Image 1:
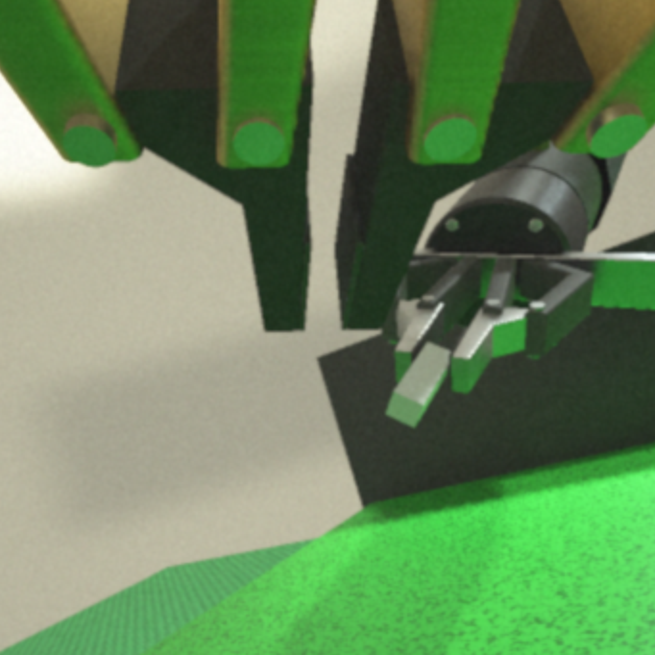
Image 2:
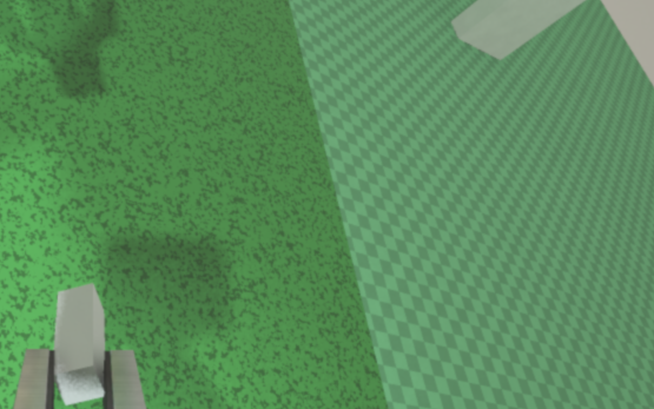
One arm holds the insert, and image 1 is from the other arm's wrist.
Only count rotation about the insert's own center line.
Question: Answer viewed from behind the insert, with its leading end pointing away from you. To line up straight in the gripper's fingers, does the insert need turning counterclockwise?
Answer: No
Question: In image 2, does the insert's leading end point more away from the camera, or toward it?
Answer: Away
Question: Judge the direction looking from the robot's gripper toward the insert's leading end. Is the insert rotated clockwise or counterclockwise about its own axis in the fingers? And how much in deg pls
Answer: 20 degrees counterclockwise
